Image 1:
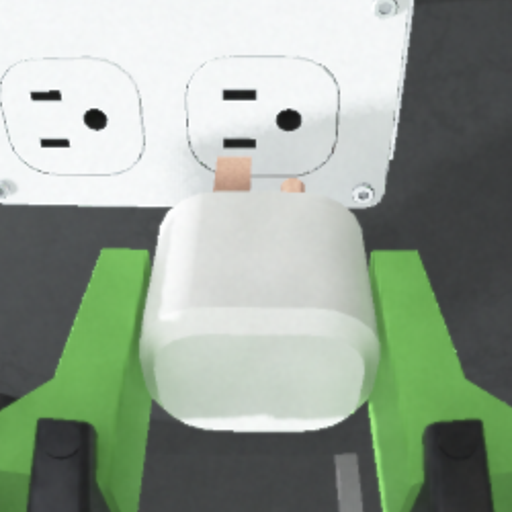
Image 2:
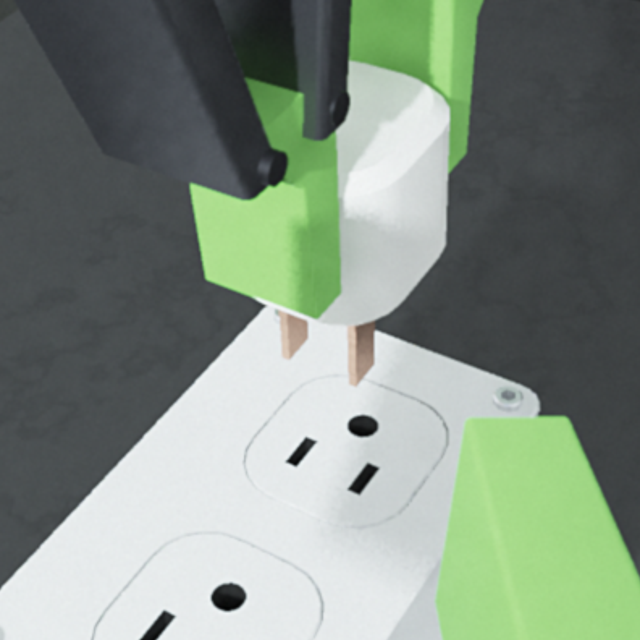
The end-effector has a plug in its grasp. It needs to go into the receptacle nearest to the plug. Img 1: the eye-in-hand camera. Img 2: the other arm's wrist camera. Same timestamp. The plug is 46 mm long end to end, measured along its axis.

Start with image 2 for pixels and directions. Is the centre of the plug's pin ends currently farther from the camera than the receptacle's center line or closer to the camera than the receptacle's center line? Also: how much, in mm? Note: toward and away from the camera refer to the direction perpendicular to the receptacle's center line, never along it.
0.0 mm

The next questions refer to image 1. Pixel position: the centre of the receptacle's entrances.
(262, 119)

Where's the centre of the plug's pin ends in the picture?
(261, 186)

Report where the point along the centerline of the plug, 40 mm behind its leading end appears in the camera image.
(259, 353)

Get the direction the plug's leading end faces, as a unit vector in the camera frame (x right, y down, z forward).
[-0.02, -0.58, 0.82]

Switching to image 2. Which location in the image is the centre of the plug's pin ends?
(343, 344)

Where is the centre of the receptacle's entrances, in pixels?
(346, 446)

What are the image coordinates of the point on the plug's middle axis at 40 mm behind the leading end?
(338, 147)

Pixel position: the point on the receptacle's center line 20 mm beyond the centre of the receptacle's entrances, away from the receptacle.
(344, 364)

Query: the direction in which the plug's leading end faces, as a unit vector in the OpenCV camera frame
[0.07, 0.79, 0.61]

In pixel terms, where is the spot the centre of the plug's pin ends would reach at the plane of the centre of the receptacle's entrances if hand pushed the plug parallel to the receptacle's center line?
(345, 446)

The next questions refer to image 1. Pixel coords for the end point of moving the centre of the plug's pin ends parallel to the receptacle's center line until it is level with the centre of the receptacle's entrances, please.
(262, 119)
